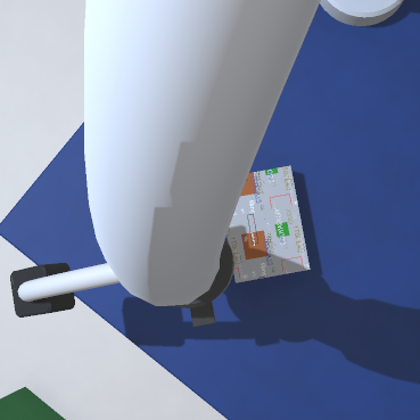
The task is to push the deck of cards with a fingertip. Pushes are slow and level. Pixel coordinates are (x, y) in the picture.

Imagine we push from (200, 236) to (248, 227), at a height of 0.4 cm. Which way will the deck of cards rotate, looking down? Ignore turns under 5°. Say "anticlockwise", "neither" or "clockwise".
neither
